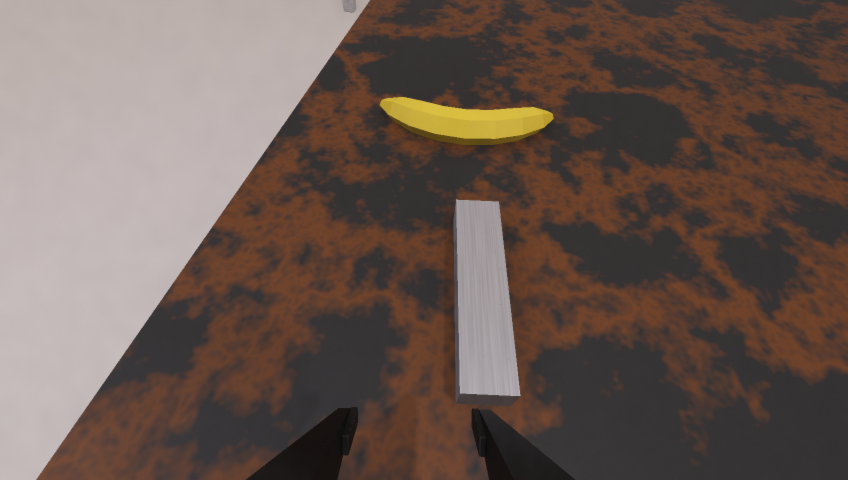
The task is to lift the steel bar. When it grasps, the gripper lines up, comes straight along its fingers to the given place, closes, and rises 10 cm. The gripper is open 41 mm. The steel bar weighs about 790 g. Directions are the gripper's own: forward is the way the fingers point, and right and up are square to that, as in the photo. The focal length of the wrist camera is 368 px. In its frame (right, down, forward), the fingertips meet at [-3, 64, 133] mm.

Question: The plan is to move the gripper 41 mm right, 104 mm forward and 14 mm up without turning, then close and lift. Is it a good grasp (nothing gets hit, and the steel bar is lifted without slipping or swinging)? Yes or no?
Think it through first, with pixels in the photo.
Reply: Open fingertips: [448, 307] and [512, 308]
Their height above the table: 11 mm
Way in: clear.
The fingers overlap it by 19 mm from their tips.
Width at the pads: 31 mm
Once gripped, the pads press on it head-on.
Weight: about 790 g
Center of mass: [480, 289]
The pads can hold that.
Answer: Yes

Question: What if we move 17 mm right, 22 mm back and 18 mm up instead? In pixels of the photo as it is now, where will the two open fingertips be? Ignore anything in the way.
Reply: [404, 399] and [541, 401]

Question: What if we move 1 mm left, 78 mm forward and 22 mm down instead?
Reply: [378, 379] and [449, 380]

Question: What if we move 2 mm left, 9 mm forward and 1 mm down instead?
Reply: [356, 405] and [462, 406]

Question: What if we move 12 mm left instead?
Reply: [324, 414] and [438, 416]
